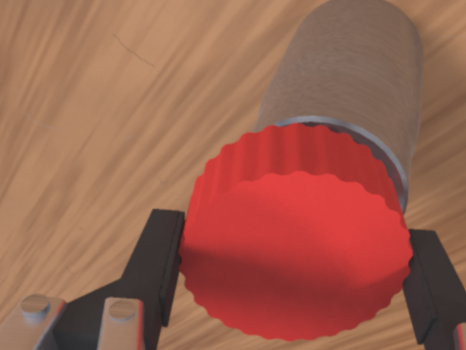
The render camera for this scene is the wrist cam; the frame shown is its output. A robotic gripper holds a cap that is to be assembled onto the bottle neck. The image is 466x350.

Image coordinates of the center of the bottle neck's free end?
(316, 197)
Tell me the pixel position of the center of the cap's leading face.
(291, 218)
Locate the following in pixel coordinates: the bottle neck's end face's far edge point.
(299, 252)
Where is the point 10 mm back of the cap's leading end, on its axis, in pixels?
(292, 243)
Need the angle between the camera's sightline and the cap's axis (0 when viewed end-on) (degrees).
38
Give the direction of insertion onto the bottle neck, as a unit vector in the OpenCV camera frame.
[0.26, -0.72, 0.64]
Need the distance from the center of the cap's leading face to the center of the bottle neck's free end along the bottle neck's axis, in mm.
9.2
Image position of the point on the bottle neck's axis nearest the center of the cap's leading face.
(310, 220)
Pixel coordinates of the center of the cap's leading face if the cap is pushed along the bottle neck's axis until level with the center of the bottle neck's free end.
(298, 195)
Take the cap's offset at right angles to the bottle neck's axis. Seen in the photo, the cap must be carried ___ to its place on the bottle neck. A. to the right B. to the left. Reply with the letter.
A
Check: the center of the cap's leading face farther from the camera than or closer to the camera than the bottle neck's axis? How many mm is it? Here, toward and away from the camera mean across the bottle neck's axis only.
1.0 mm farther
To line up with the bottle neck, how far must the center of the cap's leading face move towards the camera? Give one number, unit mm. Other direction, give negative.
1.0
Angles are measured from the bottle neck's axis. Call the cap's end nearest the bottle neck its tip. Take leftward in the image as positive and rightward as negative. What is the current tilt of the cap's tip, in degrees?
12°
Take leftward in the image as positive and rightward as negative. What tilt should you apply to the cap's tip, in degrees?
-12°
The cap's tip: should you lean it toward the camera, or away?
toward
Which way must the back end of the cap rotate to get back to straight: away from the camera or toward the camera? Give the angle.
Away from the camera, 7°
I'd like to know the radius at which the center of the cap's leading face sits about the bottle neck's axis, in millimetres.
4.8
